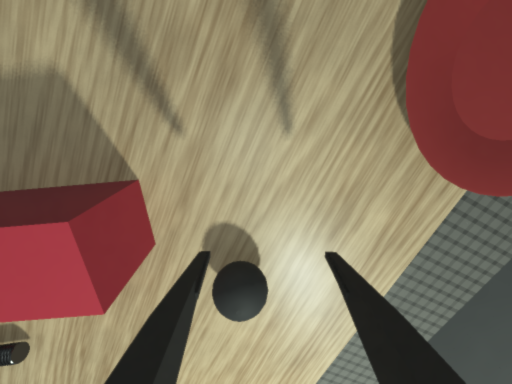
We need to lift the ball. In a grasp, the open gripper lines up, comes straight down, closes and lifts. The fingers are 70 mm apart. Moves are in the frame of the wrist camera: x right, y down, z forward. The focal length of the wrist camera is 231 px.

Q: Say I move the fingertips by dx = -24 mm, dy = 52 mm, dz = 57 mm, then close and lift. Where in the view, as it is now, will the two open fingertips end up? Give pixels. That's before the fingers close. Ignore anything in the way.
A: [195, 296] and [276, 296]

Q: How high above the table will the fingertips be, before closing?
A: 29 mm

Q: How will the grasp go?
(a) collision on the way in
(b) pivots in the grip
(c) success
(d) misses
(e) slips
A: c
